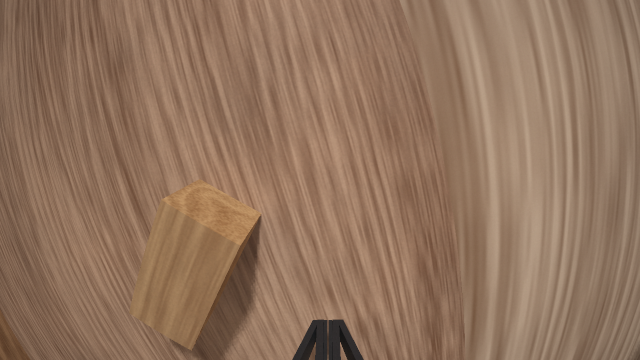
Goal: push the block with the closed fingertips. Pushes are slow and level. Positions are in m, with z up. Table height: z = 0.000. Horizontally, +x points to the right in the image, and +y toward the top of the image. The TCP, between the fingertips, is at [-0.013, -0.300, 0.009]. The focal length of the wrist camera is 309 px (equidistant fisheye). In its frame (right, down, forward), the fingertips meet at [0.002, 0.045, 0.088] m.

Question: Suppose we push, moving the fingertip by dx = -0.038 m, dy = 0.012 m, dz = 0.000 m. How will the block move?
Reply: It slides, and turns clockwise by about 30° (seen from above).

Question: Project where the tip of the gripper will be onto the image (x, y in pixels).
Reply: [205, 287]

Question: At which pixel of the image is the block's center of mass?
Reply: [192, 265]
